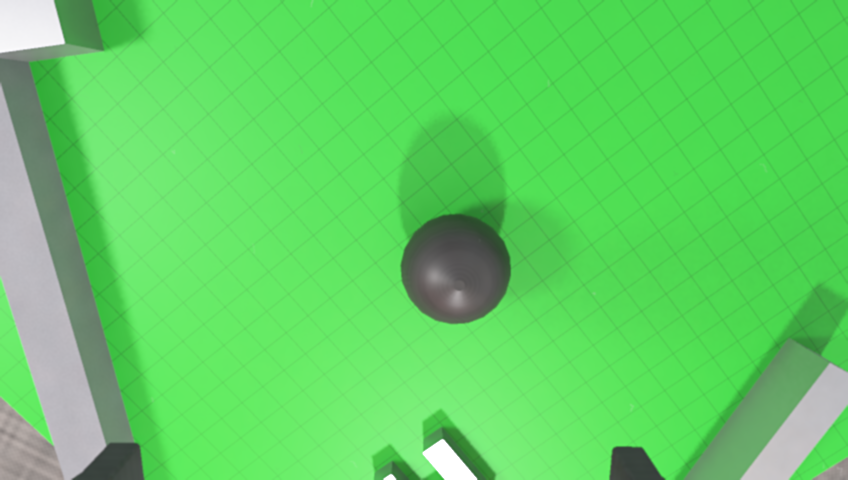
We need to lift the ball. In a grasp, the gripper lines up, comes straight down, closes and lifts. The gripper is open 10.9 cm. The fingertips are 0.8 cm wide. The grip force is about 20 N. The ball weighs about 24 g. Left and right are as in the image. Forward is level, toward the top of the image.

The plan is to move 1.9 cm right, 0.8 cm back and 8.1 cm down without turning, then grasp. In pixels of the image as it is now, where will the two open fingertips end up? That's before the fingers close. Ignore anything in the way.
(302, 348) and (588, 350)

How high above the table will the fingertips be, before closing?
3.0 cm

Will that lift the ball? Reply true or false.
false

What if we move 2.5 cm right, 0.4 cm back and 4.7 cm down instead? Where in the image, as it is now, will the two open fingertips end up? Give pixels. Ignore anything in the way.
(295, 380) and (637, 383)

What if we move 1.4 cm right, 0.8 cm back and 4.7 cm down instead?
(263, 391) and (602, 393)

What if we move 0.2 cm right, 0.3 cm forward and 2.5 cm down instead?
(195, 396) and (587, 399)

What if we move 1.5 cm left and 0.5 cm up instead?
(66, 474) and (551, 478)
